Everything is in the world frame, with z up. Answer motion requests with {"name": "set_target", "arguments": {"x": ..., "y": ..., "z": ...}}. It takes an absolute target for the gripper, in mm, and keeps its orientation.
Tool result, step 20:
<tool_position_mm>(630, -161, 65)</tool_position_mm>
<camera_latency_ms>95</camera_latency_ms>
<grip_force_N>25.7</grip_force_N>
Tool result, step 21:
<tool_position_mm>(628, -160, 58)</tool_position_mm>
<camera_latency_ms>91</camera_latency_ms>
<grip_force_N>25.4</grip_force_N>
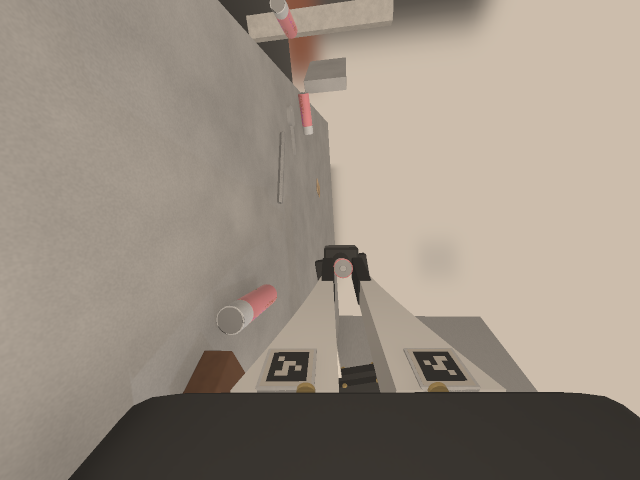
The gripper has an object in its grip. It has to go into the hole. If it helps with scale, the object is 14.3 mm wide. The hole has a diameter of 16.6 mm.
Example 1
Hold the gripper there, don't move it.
{"name": "set_target", "arguments": {"x": 628, "y": -160, "z": 58}}
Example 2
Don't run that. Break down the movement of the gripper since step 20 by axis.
(-2, 1, -7)
